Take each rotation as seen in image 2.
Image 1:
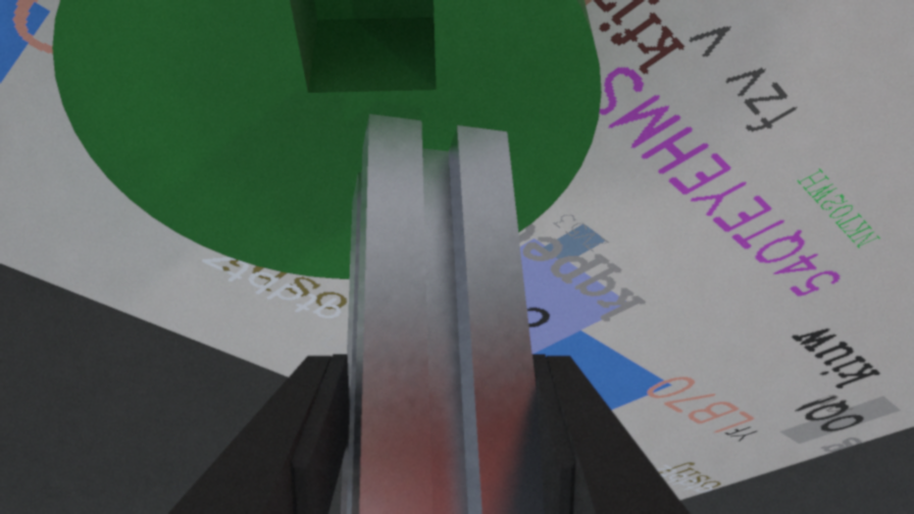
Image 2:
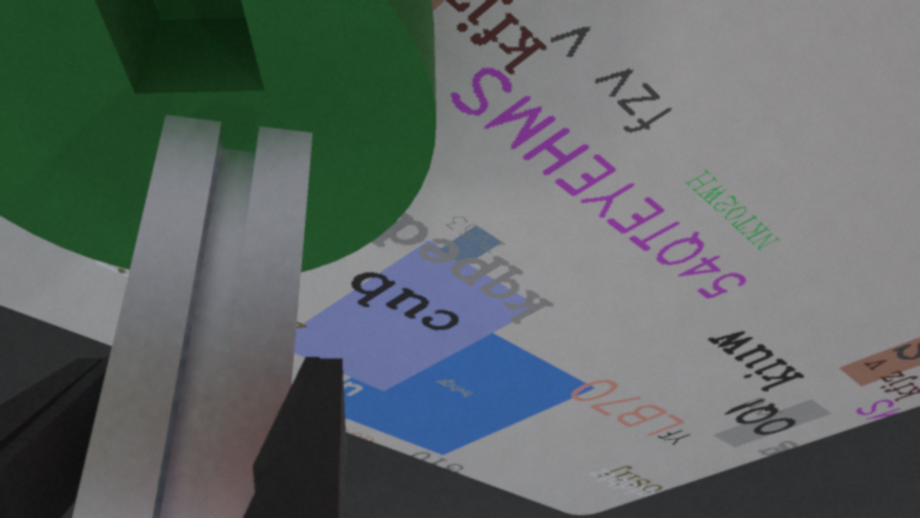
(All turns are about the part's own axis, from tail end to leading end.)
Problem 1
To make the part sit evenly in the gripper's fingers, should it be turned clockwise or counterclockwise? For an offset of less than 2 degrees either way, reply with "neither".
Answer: Counterclockwise

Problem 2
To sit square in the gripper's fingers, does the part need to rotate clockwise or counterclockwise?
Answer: Counterclockwise
